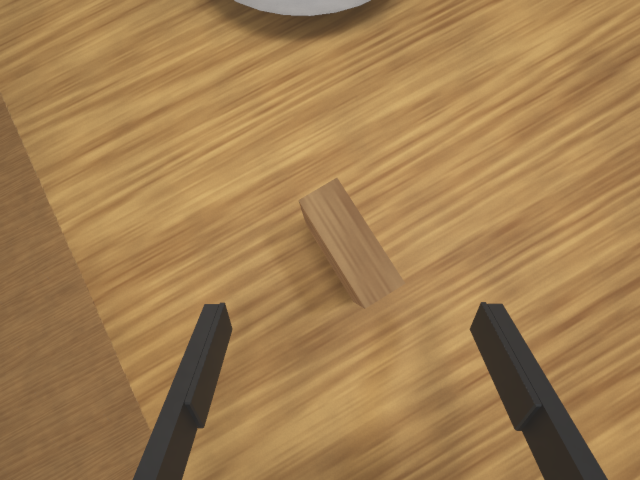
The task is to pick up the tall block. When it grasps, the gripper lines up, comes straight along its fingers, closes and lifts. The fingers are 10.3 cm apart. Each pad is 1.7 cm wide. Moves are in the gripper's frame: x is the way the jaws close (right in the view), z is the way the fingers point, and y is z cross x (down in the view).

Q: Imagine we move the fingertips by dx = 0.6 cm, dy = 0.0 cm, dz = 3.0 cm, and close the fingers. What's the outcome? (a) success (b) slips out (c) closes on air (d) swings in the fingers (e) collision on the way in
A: a

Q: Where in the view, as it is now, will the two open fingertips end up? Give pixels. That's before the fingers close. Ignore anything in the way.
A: [255, 269] and [462, 268]
